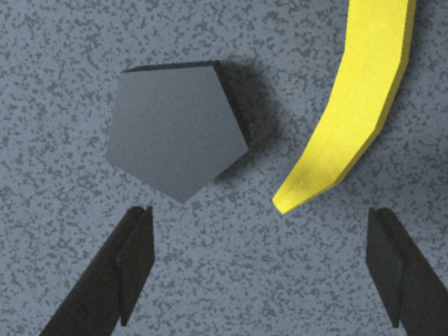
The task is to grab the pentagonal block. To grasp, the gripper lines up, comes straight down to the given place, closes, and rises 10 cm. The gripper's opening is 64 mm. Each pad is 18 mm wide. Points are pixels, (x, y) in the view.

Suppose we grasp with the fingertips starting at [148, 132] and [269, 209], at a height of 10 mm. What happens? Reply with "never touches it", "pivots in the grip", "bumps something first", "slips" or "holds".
bumps something first
